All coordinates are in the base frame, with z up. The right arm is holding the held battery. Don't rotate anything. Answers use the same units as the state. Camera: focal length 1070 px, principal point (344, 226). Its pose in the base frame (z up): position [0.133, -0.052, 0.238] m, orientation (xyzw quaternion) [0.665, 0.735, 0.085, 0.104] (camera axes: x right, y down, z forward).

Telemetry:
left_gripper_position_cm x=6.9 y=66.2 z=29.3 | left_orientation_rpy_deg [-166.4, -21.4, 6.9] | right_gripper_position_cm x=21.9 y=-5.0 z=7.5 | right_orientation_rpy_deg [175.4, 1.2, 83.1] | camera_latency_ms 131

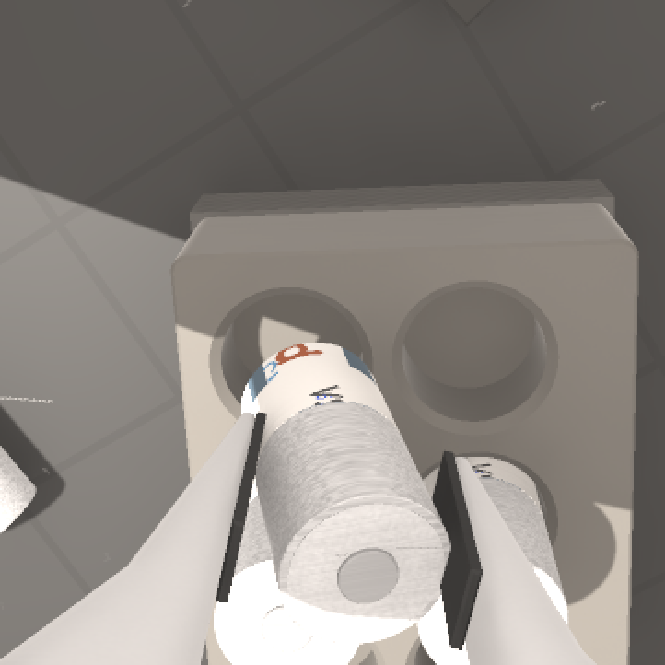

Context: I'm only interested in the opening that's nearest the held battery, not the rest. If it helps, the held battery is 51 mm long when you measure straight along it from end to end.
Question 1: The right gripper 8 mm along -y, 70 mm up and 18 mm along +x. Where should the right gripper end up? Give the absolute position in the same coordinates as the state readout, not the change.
x=23.7 y=-5.8 z=14.5

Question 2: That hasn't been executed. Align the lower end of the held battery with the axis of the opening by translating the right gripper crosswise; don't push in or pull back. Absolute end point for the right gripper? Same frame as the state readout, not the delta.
x=21.5 y=-5.5 z=7.5
